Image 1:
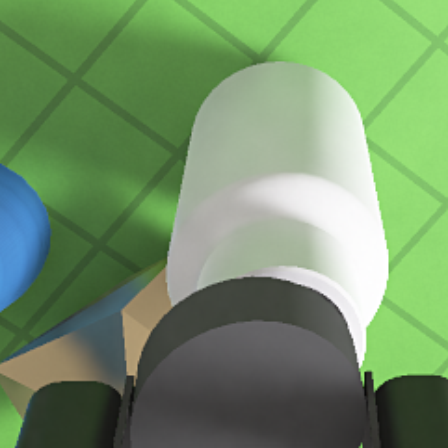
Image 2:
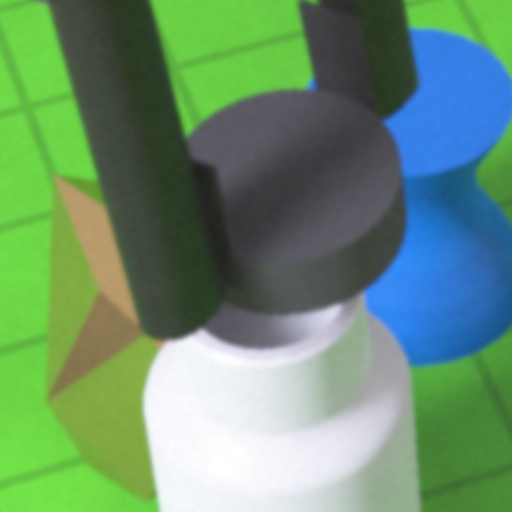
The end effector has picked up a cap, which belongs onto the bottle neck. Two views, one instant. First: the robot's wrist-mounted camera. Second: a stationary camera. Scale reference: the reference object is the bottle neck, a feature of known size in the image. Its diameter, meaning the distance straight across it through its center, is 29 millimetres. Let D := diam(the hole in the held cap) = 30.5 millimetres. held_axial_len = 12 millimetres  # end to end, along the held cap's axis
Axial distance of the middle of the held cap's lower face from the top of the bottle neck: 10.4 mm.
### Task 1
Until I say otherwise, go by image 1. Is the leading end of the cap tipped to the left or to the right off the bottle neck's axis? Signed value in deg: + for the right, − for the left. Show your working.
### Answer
Leading end at (248, 373)
10 mm back along its center line: (250, 415)
If it were straight, that would be at (246, 416)
The difference has a component of 3.5 px to the right
At about 6.96 px/mm, that's 3.5 / 6.96 = 0.5 mm
Its back end leans asin(0.5 / 10) = 3° that way, so its leading end points to the left
So: -3
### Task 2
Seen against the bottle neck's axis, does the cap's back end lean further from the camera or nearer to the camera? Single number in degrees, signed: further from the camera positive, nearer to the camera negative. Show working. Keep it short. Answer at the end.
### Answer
Leading end at (248, 373)
10 mm back along its center line: (250, 415)
If it were straight, that would be at (246, 416)
The difference has a component of 0.1 px further from the camera
At about 5.99 px/mm, that's 0.1 / 5.99 = 0.0 mm
Its back end leans asin(0.0 / 10) = 0° that way
So: 0
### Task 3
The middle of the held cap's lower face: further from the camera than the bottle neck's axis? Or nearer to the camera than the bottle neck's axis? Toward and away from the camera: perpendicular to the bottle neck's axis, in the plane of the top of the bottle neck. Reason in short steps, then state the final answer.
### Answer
Image 1: leading end at (248, 373), bottle neck at (278, 347)
Image 2: leading end at (293, 227), bottle neck at (266, 289)
Let g be the gap along the axis, d the offset away from image 1's camera, and s the offset to the right in image 1
s ≈ -4.7 mm
In image 1 it looks 3.6 mm out along the axis: 0.56 g + 0.83 d + 0.02 s = 3.6
In image 2 it looks 5.0 mm across the axis (right is positive): -0.78 d - 0.63 s = 5.0
Solving: g = 10.5 mm, d = -2.6 mm
So: nearer
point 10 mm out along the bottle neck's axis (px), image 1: (279, 385)
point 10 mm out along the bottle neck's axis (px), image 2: (261, 243)
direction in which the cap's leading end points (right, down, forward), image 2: [0.03, 0.70, 0.71]
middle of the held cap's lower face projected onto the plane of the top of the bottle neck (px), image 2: (298, 275)
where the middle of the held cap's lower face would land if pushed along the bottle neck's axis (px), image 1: (250, 334)
